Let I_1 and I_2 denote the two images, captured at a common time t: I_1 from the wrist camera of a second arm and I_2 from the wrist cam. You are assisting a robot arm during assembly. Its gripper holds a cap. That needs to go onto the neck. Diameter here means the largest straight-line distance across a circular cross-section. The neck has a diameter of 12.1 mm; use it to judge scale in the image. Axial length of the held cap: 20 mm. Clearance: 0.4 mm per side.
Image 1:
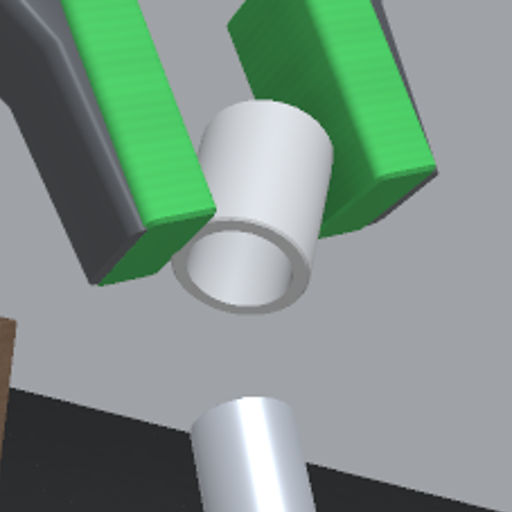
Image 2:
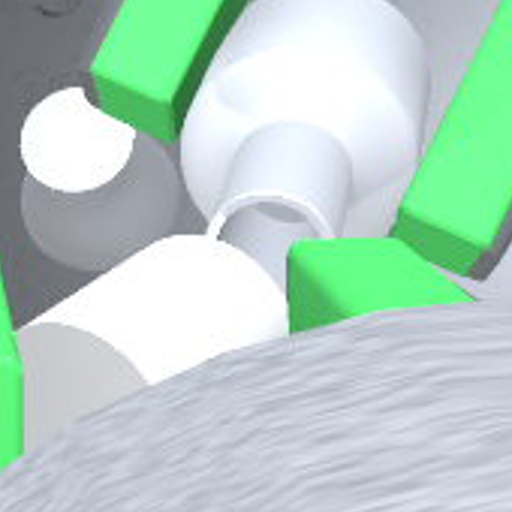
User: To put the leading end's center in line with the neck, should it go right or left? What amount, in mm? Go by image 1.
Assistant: 3.2 mm left
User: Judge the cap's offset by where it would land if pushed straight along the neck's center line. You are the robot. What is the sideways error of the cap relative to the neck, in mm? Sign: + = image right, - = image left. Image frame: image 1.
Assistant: +3.2 mm
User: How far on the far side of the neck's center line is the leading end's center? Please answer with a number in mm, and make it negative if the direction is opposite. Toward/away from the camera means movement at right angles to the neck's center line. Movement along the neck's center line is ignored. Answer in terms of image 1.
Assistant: -0.5
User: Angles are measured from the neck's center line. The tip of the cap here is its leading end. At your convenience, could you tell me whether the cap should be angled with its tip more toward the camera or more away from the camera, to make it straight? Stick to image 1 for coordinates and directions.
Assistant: Away
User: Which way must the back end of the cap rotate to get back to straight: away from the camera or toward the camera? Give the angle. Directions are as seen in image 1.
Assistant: Toward the camera, 9°
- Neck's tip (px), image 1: (242, 423)
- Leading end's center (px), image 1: (239, 269)
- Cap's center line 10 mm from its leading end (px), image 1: (253, 209)
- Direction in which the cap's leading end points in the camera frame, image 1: [-0.23, 0.85, -0.48]
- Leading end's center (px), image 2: (208, 329)
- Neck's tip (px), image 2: (269, 250)
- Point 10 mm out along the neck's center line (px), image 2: (254, 298)
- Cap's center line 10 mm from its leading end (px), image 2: (144, 375)
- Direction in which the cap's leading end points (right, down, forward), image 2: [0.65, -0.32, 0.69]
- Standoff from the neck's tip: 20.2 mm
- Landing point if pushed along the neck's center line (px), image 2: (242, 227)
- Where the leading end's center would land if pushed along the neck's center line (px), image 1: (269, 415)
